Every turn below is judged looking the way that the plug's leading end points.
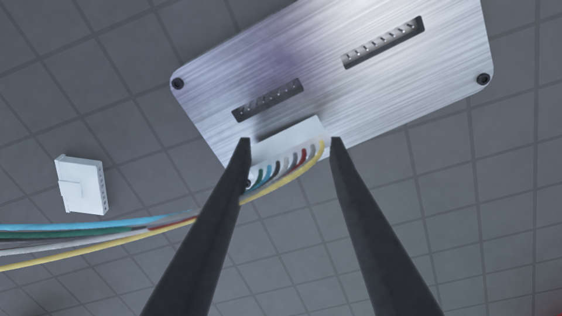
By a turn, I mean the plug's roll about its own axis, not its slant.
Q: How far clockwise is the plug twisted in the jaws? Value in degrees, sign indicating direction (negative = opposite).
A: -25
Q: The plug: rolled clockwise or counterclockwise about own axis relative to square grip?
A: counterclockwise
